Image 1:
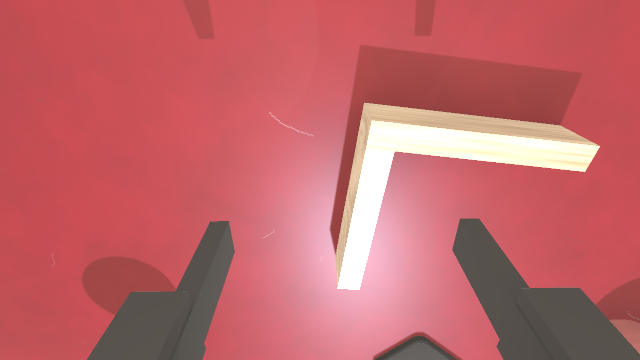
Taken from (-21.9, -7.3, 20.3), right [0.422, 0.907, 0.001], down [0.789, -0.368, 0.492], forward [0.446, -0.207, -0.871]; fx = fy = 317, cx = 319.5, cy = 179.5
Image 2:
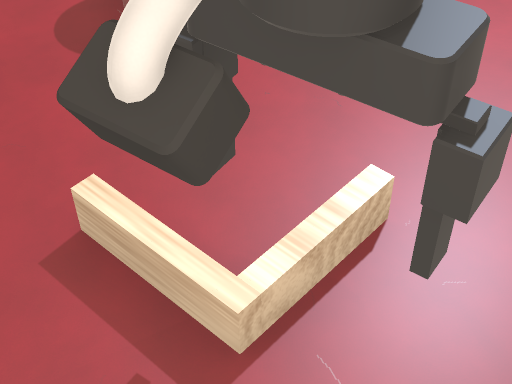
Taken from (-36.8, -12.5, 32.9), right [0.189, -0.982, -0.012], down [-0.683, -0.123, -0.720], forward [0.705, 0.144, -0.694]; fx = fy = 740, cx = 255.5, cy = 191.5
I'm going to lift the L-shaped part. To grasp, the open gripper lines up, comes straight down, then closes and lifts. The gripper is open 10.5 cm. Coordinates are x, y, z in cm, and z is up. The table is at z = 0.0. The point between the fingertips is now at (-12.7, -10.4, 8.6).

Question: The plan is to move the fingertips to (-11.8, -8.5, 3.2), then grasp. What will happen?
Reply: It's held firmly, and lifts cleanly.

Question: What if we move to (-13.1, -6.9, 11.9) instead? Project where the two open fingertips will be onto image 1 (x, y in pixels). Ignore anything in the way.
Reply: (287, 256) and (586, 253)

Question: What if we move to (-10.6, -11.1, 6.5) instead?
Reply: (250, 242) and (437, 240)

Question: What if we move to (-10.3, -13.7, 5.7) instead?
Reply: (219, 251) and (392, 249)

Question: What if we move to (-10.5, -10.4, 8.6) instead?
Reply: (256, 268) and (466, 266)
